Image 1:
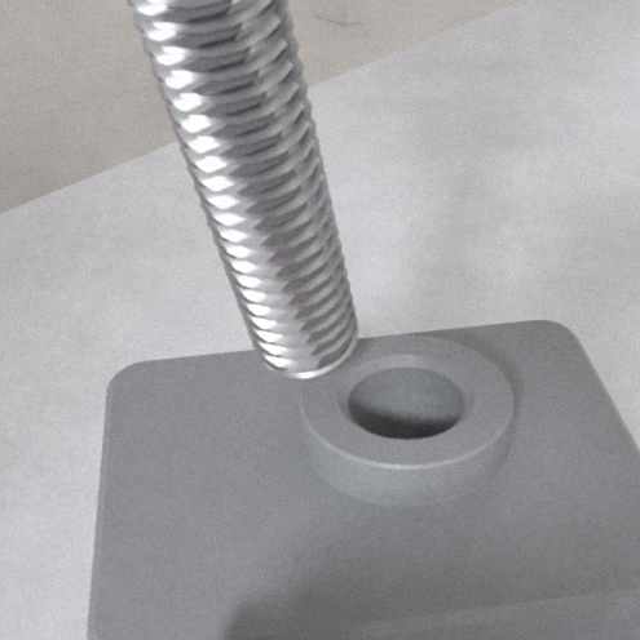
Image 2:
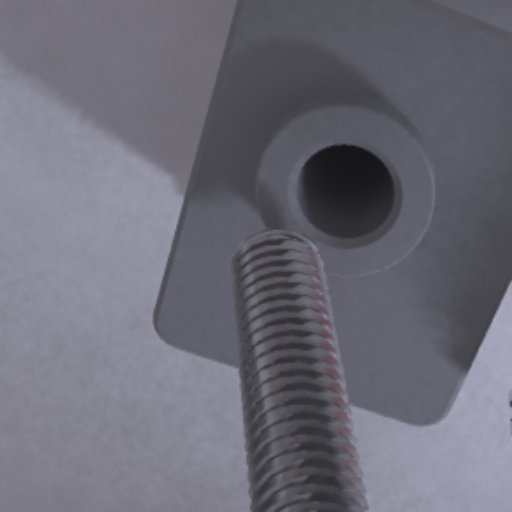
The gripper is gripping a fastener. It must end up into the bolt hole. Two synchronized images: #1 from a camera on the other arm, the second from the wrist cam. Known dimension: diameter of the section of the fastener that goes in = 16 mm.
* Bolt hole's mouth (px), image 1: (406, 394)
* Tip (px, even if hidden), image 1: (307, 339)
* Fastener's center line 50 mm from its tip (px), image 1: (224, 55)
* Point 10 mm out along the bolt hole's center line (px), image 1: (406, 339)
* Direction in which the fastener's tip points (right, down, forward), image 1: [0.15, 0.56, 0.81]
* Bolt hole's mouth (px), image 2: (344, 195)
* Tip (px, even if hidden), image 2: (276, 263)
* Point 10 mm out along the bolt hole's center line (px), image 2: (340, 216)
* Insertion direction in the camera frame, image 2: [0.03, -0.50, 0.87]
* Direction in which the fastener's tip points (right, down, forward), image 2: [-0.17, -0.68, 0.71]
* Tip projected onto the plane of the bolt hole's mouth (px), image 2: (281, 248)
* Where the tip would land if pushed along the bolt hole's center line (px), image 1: (309, 373)
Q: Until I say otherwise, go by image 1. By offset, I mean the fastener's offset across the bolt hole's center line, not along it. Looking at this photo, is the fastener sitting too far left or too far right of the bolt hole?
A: It's sitting too far left.
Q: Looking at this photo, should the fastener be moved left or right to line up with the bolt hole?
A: It should be moved right.
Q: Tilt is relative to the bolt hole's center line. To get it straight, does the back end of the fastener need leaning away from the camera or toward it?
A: Away from the camera
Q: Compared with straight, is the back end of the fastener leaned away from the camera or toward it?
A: Toward the camera
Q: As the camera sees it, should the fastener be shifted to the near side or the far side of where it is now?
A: the near side
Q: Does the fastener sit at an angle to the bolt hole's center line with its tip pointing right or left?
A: Right
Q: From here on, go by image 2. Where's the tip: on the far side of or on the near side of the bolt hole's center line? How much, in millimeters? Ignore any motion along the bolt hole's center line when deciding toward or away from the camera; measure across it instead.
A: Far side, 13.0 mm
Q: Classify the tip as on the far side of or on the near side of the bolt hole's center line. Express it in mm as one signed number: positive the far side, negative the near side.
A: 13.0
